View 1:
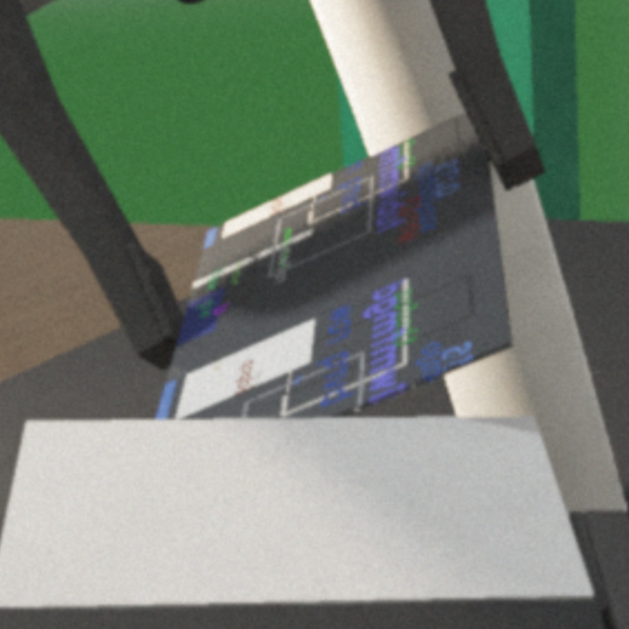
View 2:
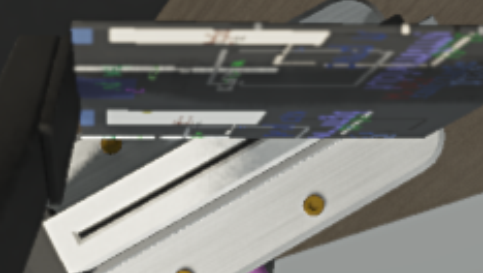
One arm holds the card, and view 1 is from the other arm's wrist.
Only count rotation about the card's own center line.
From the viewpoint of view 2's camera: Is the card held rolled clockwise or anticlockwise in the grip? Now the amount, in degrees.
0°
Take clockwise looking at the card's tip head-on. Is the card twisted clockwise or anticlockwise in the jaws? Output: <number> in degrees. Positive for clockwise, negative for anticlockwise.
0
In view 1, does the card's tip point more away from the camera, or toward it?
Toward
